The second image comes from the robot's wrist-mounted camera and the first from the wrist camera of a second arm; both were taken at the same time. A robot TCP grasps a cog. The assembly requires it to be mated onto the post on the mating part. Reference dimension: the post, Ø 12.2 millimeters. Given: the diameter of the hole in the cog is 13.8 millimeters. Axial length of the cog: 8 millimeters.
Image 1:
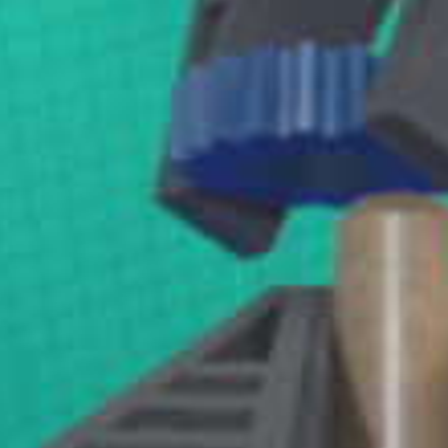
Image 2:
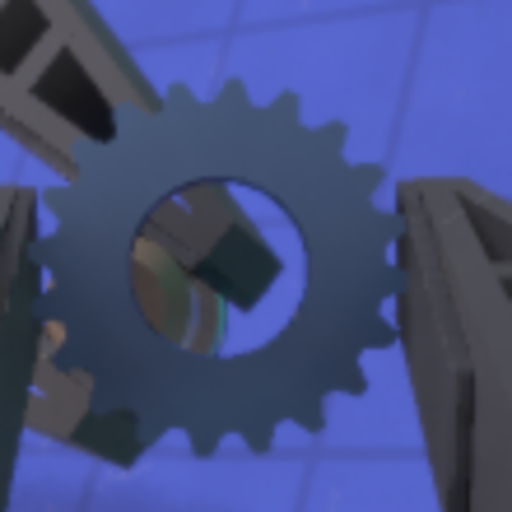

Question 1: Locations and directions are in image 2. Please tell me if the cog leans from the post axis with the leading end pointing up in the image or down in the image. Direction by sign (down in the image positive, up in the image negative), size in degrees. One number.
-1
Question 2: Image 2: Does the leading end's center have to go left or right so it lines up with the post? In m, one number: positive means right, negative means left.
-0.0084
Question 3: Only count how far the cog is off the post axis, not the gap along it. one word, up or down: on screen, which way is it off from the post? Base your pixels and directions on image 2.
up
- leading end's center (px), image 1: (322, 173)
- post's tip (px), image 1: (400, 204)
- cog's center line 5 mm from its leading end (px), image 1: (323, 122)
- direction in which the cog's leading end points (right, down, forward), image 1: [-0.01, 0.95, -0.30]
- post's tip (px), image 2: (116, 305)
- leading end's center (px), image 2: (218, 269)
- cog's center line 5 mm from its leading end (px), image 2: (218, 268)
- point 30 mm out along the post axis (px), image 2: (87, 296)
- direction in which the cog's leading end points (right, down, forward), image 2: [0.00, 0.17, 0.99]
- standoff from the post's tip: 0.0041 m
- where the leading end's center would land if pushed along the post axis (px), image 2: (219, 271)
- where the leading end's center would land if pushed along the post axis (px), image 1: (321, 216)
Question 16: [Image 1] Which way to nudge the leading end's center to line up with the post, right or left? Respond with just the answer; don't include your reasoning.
right
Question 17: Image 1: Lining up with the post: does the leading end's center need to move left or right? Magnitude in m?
right, 0.0072 m
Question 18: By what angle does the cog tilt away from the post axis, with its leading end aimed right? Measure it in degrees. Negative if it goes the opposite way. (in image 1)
0
